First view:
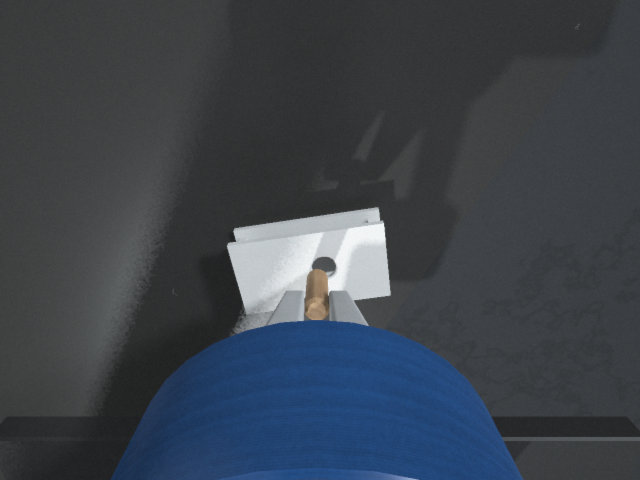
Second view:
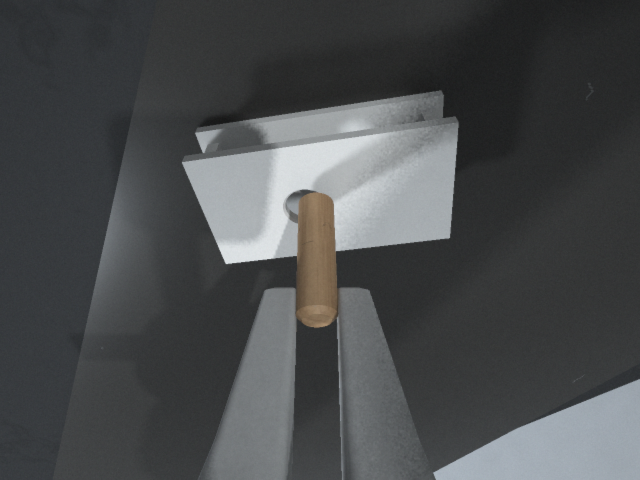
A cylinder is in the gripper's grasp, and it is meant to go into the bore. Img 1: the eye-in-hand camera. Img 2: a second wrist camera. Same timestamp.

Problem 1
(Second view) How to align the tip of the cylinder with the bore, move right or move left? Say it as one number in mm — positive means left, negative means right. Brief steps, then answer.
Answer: Tip at [316, 200], bore at [305, 207]
Gap along the axis ≈ 1.8 mm
Pushed straight in, it lands at [316, 196]
Its miss has a component of 10.5 px right
Scale that way ≈ 4.17 px/mm
Offset = 10.5 / 4.17 = 2.5 mm
Answer: 2.5
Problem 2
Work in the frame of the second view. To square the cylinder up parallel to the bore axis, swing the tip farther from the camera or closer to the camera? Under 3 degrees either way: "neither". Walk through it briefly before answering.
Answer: If it were straight, the cylinder would be seen about 36° from end-on
It's seen about 48° from end-on
Its tail end leans 48 - 36 = 12° farther from the camera, so its tip points closer to the camera
Answer: Farther
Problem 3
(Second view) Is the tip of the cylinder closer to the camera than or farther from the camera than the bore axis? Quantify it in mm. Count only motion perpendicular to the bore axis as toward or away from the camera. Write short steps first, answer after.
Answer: The second view: tip at [316, 200], bore at [305, 207]
The first view: tip at [317, 278], bore at [323, 268]
Let g be the gap along the axis, d the offset away from the second view's camera, and s the offset to the right in the second view
s ≈ 2.5 mm
In the second view it looks -1.6 mm out along the axis: 0.61 g + 0.8 d - 0.02 s = -1.6
In the first view it looks 3.7 mm out along the axis: 0.5 g - 0.87 d - 0.05 s = 3.7
Solving: g = 1.8 mm, d = -3.3 mm
Answer: 3.3 mm closer
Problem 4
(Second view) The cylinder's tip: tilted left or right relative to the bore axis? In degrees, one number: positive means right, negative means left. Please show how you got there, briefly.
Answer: Tip at [316, 200]
30 mm back along its center line: [317, 317]
If it were straight, that would be at [315, 299]
The difference has a component of 1.9 px right
At about 5.37 px/mm, that's 1.9 / 5.37 = 0.4 mm
Its tail end leans asin(0.4 / 30) = 1° that way, so its tip points left
Answer: -1
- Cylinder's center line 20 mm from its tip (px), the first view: [317, 297]
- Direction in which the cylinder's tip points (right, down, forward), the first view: [0.01, -0.27, 0.96]
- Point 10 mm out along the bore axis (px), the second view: [304, 234]
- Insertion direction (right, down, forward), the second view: [0.00, -0.68, 0.74]
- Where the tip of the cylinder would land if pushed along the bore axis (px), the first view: [317, 275]
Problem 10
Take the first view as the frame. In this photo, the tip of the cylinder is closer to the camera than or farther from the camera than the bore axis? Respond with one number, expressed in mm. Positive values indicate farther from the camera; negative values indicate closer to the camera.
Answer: 3.2
